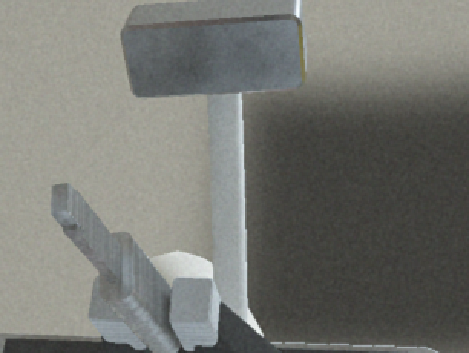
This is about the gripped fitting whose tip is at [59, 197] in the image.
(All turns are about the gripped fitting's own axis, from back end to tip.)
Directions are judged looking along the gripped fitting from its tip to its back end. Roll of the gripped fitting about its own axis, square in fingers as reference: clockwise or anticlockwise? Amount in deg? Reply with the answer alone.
Anticlockwise, 8 degrees
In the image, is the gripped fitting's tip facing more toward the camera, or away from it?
Toward
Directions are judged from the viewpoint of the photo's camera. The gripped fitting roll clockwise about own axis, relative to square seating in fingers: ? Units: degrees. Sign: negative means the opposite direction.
-8
